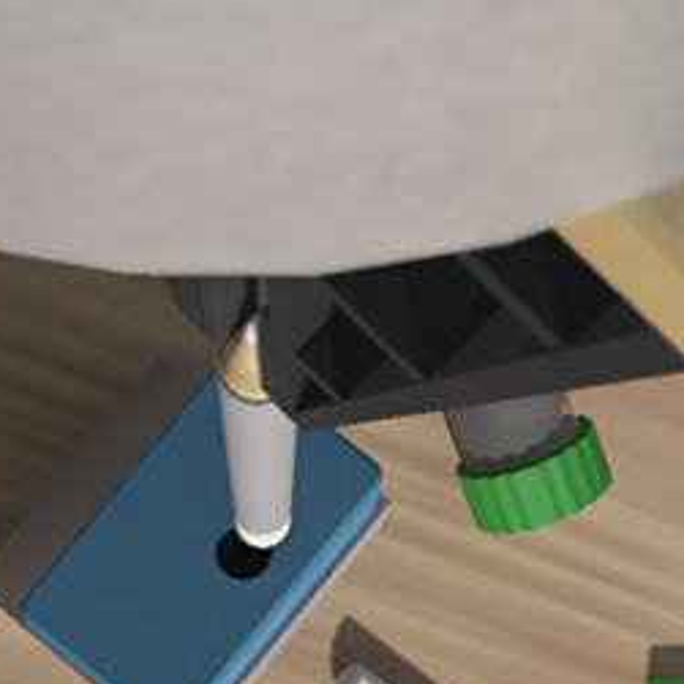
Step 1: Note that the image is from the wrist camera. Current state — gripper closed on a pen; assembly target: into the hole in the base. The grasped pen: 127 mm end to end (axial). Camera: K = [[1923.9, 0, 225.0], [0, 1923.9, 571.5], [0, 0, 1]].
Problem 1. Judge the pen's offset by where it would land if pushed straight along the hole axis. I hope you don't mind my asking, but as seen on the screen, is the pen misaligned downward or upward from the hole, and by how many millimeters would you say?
Upward, 3.3 mm

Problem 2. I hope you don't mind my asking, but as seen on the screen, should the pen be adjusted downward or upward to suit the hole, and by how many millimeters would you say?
Downward, 3.3 mm

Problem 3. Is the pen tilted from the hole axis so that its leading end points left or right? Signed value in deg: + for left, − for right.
0
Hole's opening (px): (243, 551)
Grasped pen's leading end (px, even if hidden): (262, 520)
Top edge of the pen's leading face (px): (262, 499)
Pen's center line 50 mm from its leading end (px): (261, 465)
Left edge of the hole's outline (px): (214, 552)
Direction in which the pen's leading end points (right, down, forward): [0.02, 0.12, 0.99]

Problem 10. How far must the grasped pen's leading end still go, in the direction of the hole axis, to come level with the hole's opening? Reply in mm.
Can't tell exactly when looking along the axis: roughly 0 to 20 mm. A look from the side would help.
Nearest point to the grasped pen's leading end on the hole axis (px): (242, 541)
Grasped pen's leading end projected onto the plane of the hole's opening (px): (262, 531)
